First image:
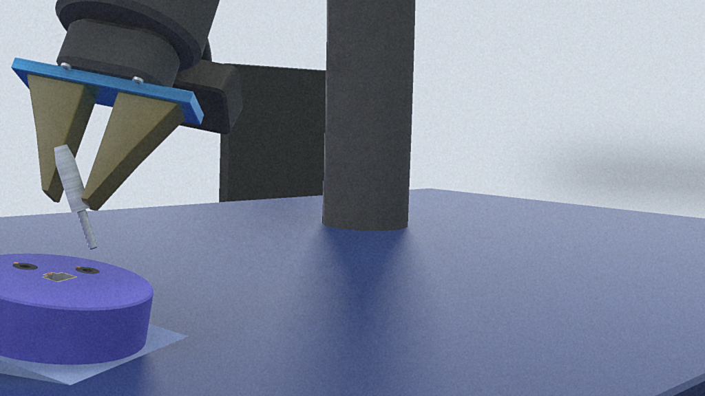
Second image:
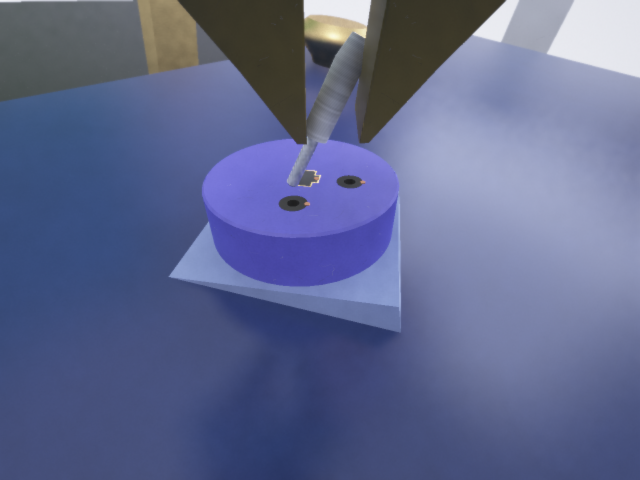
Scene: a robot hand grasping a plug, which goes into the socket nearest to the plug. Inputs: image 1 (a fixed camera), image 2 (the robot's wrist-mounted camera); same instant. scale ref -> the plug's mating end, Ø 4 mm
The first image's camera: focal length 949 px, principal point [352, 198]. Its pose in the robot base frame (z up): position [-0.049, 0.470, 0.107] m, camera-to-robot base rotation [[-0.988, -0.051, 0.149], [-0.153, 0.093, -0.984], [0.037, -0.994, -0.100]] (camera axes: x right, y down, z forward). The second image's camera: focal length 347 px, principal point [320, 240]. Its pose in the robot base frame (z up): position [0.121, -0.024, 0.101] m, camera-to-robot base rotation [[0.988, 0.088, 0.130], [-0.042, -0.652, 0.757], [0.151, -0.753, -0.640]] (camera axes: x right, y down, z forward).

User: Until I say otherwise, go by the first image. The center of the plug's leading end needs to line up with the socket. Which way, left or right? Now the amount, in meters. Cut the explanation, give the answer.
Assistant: 0.0013 m left
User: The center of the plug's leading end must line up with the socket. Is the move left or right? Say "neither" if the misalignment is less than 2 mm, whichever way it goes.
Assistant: neither
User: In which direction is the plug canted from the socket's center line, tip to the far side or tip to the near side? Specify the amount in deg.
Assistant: 7° to the near side
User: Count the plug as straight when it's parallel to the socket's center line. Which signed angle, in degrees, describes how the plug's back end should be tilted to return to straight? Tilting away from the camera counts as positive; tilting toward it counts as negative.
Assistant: -7°
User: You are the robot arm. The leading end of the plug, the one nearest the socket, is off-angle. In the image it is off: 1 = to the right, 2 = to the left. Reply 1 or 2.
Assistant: 1
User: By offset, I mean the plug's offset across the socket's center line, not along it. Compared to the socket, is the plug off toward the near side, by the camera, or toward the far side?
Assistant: Toward the far side, 3.0 mm.
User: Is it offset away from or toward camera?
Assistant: Away
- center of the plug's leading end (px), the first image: [93, 248]
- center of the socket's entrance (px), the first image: [87, 270]
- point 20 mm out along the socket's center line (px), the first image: [93, 226]
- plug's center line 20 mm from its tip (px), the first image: [79, 205]
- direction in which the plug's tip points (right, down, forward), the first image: [0.27, 0.95, 0.13]
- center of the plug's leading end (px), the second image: [291, 184]
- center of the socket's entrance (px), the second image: [293, 203]
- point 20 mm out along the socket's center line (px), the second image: [290, 150]
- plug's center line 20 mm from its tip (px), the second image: [317, 130]
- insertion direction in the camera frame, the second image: [0.00, 0.78, 0.63]
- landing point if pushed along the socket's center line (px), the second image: [292, 208]
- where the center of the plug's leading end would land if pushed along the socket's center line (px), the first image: [90, 268]
